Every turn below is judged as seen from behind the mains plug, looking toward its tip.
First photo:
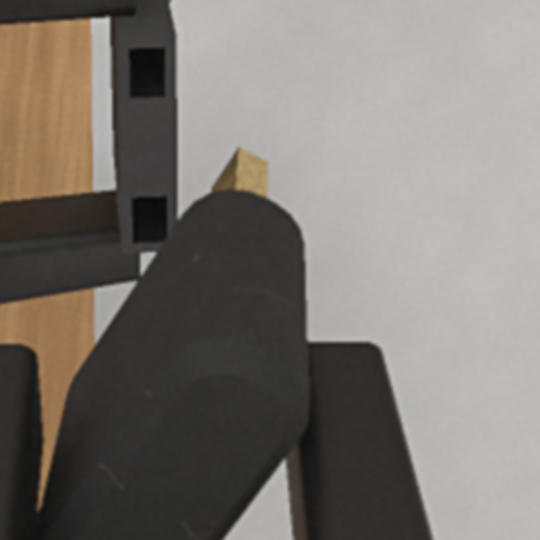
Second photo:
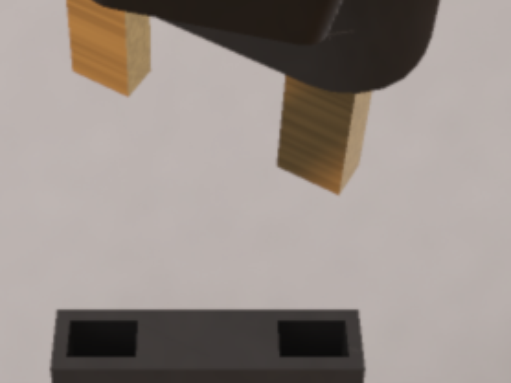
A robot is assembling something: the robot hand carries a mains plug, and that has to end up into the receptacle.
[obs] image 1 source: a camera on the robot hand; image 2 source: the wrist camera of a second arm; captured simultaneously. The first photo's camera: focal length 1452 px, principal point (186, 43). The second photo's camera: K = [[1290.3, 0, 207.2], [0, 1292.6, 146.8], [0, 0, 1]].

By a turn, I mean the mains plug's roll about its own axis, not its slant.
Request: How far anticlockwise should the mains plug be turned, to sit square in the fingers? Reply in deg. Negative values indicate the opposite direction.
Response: 30
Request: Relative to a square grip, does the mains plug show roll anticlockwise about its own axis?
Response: No
